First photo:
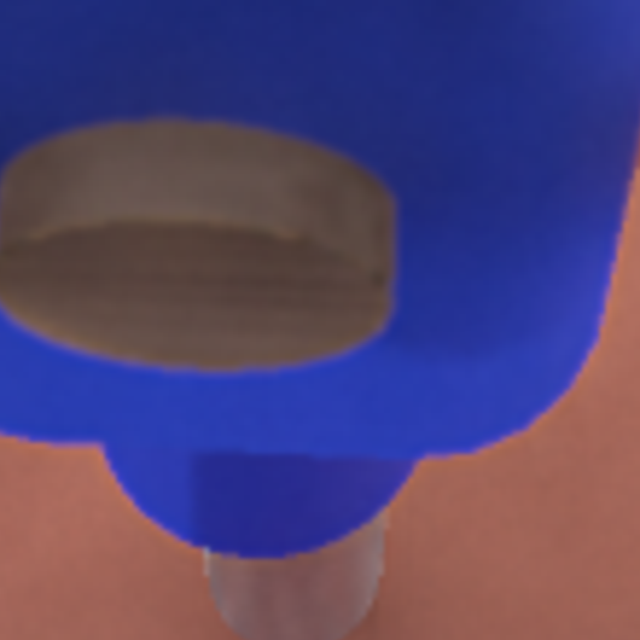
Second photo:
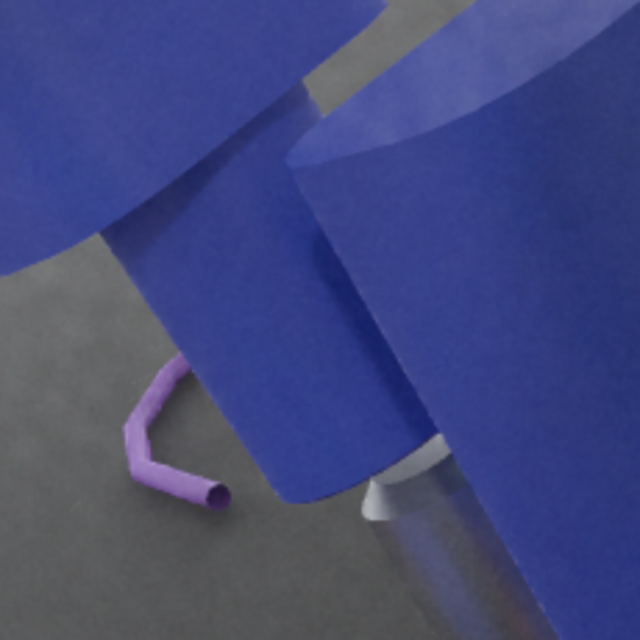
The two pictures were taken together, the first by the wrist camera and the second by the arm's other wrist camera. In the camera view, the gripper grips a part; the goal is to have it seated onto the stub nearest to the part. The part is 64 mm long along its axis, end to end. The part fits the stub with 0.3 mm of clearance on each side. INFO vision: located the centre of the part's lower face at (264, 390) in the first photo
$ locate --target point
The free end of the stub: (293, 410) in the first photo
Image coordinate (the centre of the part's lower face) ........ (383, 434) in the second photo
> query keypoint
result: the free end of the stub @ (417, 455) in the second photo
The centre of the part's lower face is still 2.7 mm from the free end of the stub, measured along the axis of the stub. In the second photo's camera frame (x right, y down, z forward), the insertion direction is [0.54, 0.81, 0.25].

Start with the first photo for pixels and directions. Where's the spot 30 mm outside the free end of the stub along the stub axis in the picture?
(292, 203)
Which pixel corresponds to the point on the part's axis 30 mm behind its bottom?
(243, 122)
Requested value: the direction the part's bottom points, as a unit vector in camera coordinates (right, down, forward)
[-0.02, 0.53, 0.85]
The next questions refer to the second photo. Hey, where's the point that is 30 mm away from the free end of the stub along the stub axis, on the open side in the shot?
(198, 80)
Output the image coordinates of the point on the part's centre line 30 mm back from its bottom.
(139, 67)
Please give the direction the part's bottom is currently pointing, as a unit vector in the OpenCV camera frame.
[0.58, 0.79, 0.19]
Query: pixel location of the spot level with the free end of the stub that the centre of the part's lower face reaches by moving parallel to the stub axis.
(402, 467)
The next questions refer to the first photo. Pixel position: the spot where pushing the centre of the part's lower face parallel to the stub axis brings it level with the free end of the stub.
(264, 406)
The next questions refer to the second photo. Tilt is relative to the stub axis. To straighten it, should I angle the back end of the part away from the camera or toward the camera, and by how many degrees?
Toward the camera, 3 degrees
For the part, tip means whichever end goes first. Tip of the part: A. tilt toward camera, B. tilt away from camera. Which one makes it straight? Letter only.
B
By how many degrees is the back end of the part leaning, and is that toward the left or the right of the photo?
3°, toward the left.
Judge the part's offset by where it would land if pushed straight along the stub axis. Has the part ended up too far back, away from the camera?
No
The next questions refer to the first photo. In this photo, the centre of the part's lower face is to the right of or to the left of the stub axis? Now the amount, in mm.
left, 1.4 mm
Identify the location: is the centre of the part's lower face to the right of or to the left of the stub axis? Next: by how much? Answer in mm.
left, 1.4 mm
